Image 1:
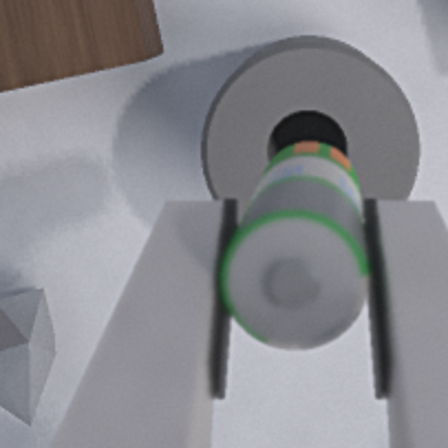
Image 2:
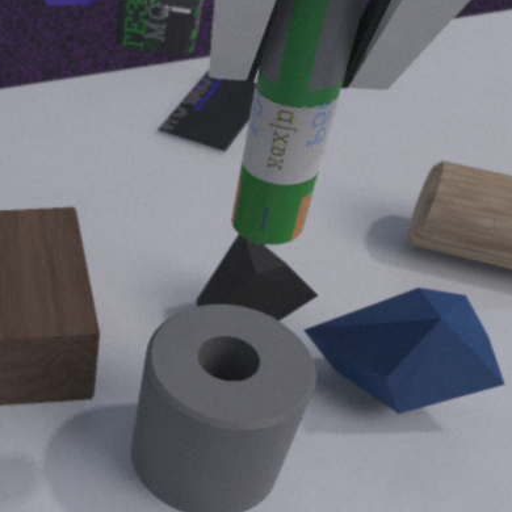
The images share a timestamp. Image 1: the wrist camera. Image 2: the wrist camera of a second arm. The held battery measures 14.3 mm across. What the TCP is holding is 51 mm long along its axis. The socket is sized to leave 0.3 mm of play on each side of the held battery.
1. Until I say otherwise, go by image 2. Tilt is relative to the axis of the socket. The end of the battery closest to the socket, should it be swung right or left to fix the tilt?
It should be swung left.

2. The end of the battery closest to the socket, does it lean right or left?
It leans right.

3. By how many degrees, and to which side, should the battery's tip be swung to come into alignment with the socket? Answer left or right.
2 degrees, left
